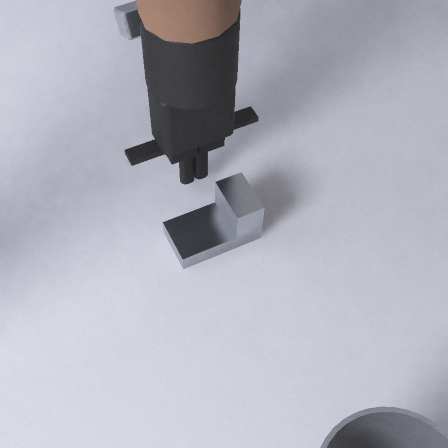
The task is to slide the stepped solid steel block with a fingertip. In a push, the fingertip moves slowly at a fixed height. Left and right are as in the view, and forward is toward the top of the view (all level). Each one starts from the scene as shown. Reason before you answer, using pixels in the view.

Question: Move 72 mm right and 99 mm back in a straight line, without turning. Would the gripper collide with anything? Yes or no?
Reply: Path of the gripper's tip: (194, 177) to (279, 274)
Height above the table: 10 mm to 10 mm
After 33 mm, a finger hits the stepped solid steel block at (212, 203).
Answer: Yes

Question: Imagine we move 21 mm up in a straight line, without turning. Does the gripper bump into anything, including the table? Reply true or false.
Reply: Path of the gripper's tip: (194, 177) to (193, 162)
Height above the table: 10 mm to 31 mm
Nothing is in the way.
Answer: false
